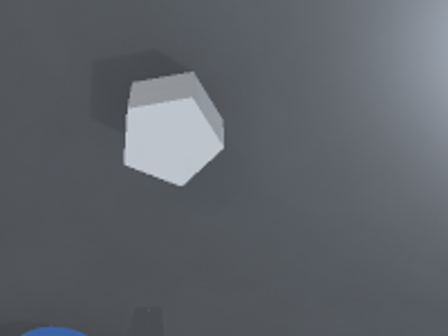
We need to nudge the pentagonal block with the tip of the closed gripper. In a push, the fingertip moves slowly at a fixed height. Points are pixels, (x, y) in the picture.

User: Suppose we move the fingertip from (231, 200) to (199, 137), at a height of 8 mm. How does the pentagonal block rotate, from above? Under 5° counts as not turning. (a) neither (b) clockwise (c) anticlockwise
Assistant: c
